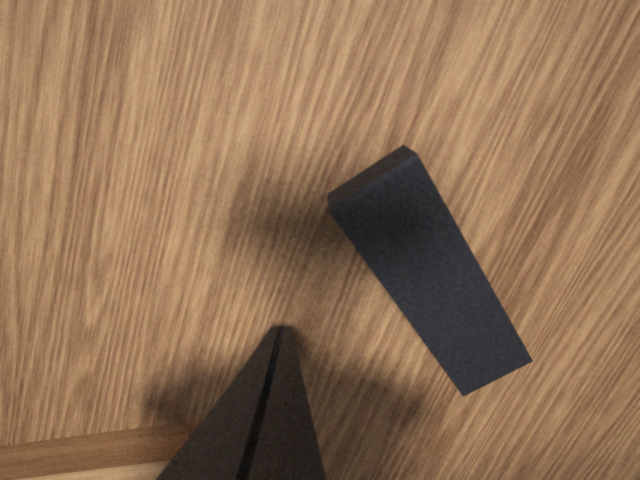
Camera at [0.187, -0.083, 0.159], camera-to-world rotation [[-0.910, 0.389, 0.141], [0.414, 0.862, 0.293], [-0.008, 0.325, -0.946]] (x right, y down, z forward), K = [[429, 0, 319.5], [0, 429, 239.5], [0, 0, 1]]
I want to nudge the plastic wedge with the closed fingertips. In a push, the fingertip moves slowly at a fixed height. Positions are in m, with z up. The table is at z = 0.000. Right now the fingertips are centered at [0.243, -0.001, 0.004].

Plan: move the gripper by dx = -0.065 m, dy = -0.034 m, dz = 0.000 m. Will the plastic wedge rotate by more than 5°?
Yes.
